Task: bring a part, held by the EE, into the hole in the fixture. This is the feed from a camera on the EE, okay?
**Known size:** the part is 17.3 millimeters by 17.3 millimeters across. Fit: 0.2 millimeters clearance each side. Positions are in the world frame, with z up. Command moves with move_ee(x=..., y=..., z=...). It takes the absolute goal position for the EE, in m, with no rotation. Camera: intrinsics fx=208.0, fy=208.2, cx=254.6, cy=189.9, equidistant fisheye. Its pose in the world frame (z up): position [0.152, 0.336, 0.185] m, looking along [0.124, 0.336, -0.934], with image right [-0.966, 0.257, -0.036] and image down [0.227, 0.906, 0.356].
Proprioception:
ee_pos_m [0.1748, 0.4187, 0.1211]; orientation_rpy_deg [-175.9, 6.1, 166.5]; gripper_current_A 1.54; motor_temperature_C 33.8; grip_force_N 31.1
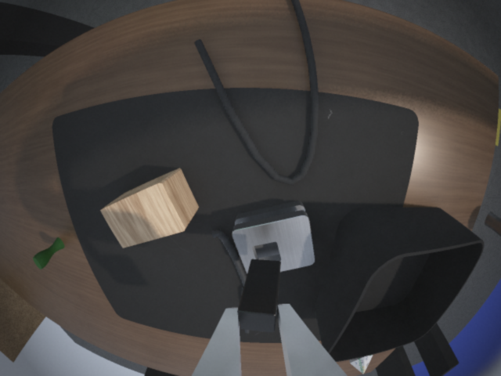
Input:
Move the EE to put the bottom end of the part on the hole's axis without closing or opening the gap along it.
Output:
move_ee(x=0.1753, y=0.4247, z=0.1211)
